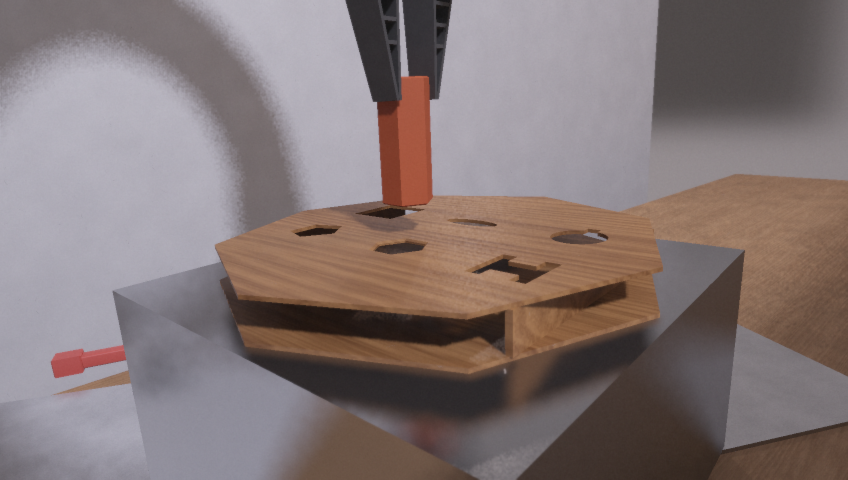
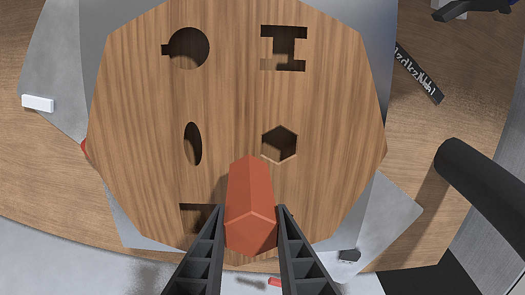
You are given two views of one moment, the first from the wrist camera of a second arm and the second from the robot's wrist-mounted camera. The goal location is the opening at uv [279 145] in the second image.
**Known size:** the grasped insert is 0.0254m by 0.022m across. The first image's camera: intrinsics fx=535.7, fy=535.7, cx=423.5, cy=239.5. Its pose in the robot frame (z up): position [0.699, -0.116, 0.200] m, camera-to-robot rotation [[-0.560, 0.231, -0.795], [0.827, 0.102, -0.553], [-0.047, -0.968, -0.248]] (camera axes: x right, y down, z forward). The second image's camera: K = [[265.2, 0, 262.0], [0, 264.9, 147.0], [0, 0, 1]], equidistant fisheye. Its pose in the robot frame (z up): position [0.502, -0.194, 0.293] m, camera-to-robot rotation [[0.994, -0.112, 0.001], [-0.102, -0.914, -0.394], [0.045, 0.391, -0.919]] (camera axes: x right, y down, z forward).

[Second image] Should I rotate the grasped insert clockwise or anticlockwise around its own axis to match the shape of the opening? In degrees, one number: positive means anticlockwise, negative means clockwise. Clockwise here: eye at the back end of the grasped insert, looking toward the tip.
0
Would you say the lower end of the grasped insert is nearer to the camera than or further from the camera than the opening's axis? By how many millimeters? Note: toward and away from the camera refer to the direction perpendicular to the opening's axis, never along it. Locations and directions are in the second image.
further, 8.4 mm
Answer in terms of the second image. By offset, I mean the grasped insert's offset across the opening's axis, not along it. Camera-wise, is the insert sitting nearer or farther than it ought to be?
farther
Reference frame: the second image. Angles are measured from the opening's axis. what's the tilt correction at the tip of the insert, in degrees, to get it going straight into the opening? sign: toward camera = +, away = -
+2°
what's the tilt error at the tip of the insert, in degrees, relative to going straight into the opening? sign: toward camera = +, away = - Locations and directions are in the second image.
-2°
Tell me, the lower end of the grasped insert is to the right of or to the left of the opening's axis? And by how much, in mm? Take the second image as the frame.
left, 20.6 mm
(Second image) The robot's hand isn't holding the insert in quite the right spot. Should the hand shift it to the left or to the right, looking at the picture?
It should shift it to the right.
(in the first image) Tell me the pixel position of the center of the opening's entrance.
(399, 245)
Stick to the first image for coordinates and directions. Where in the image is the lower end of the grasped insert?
(408, 201)
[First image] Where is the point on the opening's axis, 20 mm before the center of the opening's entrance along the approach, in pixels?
(396, 202)
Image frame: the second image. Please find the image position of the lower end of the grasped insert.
(248, 173)
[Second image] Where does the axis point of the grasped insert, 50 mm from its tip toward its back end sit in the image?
(250, 225)
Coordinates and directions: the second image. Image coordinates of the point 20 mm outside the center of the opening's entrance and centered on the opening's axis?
(282, 159)
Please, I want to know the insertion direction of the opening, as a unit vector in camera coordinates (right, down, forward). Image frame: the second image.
[-0.04, -0.39, 0.92]
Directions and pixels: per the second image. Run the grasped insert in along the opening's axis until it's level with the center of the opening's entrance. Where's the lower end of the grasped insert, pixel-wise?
(248, 161)
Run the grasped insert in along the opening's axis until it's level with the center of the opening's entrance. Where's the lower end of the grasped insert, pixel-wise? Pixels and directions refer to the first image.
(410, 234)
